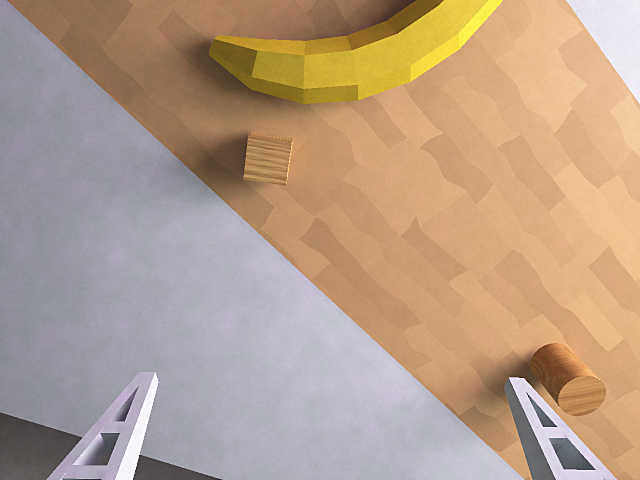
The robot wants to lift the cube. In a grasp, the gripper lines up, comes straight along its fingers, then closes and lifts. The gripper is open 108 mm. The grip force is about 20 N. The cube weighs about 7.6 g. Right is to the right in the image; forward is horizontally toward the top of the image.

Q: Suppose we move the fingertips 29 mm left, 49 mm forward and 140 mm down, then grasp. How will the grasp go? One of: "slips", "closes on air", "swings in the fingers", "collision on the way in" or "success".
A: success

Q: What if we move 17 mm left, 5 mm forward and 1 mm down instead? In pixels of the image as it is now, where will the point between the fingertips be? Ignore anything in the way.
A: [276, 363]

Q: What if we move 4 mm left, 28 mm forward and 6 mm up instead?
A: [322, 305]

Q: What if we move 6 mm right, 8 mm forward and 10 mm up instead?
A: [355, 375]

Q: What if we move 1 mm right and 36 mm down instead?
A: [332, 322]
